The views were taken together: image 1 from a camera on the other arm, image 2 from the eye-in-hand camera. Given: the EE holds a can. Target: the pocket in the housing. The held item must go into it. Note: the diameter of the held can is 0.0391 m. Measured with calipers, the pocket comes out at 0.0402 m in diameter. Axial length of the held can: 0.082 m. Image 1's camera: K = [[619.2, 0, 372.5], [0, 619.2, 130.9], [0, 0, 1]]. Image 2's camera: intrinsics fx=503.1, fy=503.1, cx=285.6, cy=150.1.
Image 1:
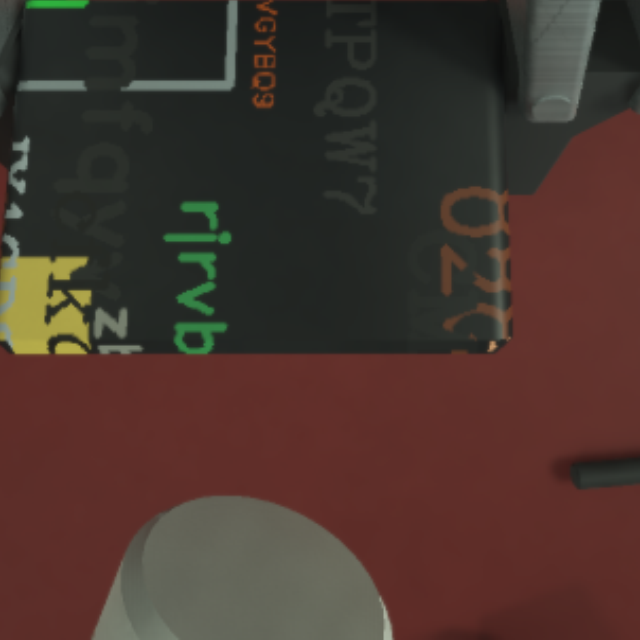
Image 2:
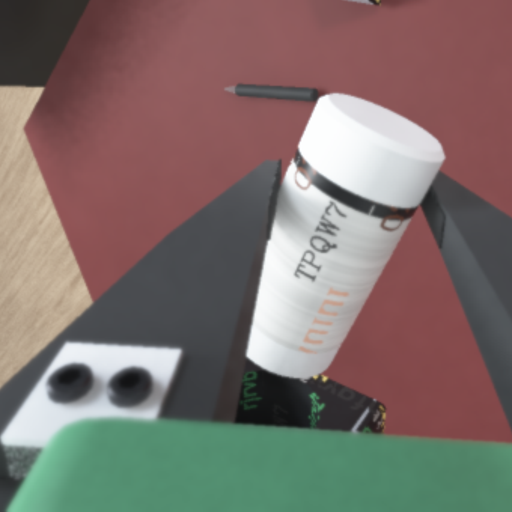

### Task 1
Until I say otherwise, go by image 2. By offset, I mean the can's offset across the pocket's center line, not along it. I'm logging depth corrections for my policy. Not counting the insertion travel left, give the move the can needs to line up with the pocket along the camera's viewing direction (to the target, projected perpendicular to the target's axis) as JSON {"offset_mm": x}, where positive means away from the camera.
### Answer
{"offset_mm": 5}

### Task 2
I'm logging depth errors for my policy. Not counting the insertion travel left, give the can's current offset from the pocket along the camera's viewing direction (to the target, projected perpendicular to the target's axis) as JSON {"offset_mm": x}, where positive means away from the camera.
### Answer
{"offset_mm": -5}

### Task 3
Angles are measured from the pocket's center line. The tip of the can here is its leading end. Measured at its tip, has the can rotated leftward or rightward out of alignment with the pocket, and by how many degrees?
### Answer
Leftward, 21°

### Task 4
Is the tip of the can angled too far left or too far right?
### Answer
Too far left

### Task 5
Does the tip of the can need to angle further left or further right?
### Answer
Further right

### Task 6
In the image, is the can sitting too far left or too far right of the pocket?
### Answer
Right

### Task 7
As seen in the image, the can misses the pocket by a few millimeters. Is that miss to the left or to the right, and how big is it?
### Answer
To the right, 4 mm

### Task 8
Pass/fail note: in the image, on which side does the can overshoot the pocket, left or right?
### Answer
Right

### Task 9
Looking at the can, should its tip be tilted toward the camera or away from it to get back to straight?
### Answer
toward
